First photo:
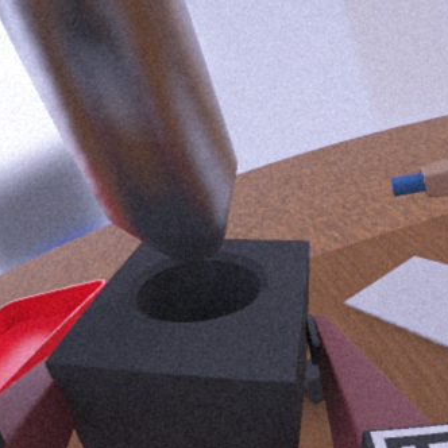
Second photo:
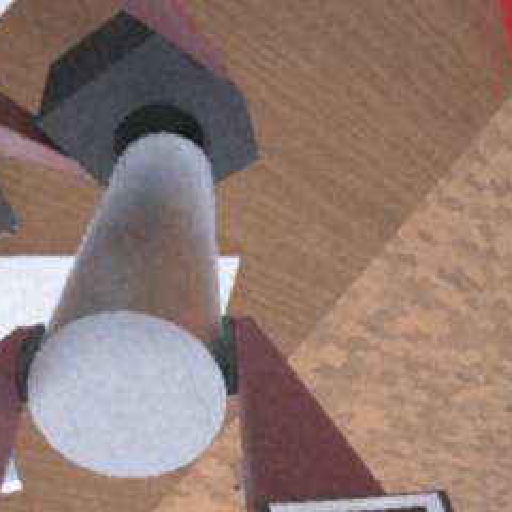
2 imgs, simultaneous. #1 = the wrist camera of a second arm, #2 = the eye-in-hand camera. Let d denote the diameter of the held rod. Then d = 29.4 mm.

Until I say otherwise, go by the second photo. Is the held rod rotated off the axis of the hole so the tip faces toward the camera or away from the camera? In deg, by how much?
away, 20.0°
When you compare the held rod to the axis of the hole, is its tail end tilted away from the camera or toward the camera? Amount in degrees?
toward, 20.0°
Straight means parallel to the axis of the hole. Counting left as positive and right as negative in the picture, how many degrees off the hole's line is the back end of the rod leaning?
3.6°
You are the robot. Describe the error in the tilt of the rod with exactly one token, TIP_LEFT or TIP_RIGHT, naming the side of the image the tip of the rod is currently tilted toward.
TIP_RIGHT
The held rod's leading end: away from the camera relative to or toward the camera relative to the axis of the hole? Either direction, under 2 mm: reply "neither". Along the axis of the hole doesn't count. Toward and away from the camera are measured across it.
away
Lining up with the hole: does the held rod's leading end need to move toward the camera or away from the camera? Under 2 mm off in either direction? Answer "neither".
toward
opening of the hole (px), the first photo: (197, 282)
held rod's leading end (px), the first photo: (196, 242)
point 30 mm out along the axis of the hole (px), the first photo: (181, 155)
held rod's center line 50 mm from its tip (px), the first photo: (106, 37)
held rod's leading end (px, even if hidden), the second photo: (165, 166)
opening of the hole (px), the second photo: (158, 145)
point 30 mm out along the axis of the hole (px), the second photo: (160, 201)
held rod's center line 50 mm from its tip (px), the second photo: (156, 218)
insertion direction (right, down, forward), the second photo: [-0.08, -0.76, 0.65]
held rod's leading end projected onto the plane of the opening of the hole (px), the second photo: (165, 151)
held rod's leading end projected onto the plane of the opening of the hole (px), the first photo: (200, 275)
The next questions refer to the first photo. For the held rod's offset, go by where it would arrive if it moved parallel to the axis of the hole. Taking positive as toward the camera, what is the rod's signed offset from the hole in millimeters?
-3.1 mm
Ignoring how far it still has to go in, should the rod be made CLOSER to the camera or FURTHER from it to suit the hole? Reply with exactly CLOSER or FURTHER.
CLOSER
